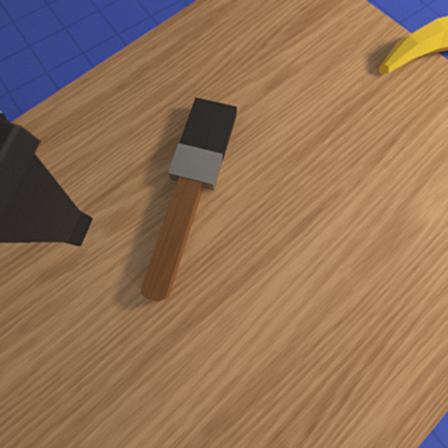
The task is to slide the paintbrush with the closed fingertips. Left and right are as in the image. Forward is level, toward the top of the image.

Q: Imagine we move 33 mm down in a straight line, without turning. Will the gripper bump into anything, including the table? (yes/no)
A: no
